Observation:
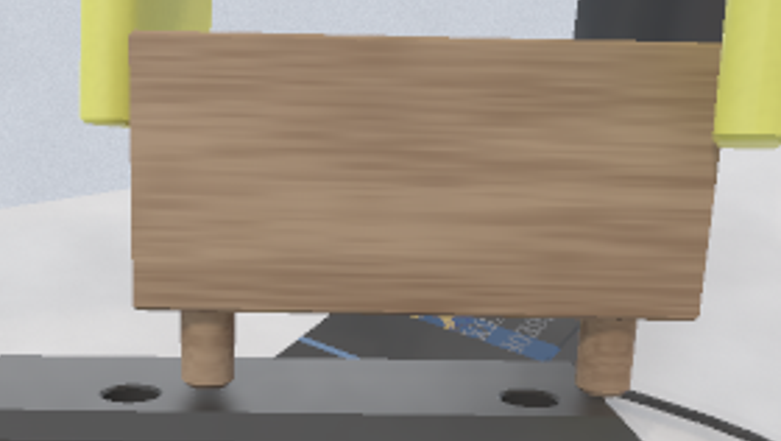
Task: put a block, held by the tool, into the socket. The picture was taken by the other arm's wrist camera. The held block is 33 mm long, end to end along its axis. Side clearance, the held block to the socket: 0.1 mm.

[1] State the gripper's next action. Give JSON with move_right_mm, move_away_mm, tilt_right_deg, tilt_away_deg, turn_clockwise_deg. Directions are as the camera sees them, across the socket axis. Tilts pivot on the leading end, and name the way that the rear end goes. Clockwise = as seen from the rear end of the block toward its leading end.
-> {"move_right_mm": -7.2, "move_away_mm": -1.8, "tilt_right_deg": -1, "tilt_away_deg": 1, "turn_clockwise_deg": 1}
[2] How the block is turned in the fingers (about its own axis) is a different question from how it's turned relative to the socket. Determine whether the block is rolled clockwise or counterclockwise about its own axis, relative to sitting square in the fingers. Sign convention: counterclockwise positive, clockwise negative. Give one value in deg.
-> 21
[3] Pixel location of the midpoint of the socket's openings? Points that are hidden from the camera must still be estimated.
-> (330,395)
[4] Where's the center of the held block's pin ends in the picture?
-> (404,387)
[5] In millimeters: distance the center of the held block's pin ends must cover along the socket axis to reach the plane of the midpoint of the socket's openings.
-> 0.6 mm
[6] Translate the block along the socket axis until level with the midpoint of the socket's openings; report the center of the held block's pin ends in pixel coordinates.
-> (404,392)
